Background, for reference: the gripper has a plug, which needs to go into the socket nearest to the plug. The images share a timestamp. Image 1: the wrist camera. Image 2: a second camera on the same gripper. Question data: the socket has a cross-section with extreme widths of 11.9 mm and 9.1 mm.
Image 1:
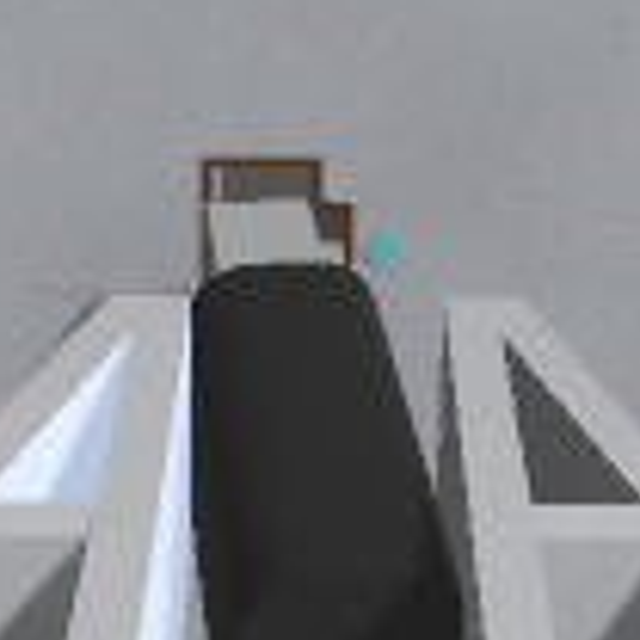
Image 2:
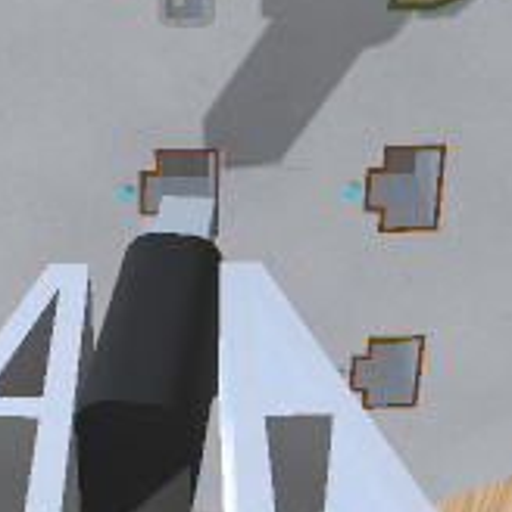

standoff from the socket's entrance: 8.6 mm
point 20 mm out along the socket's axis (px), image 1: (251, 378)
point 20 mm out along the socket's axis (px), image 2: (190, 275)
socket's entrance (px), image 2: (187, 193)
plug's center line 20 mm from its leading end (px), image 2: (169, 320)
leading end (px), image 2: (188, 236)
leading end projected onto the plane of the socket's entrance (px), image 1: (260, 226)
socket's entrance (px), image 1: (260, 245)

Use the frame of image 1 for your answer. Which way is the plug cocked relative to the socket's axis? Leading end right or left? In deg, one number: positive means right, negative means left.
-7

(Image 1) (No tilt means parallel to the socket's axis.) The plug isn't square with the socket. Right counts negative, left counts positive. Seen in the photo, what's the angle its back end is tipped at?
-7°
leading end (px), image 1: (256, 279)
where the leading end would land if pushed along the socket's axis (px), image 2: (187, 202)
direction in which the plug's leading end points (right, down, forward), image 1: [-0.17, -0.36, 0.92]

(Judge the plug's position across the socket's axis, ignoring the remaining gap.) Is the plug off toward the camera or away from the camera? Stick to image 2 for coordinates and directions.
away from the camera

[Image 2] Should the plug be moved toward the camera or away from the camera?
toward the camera
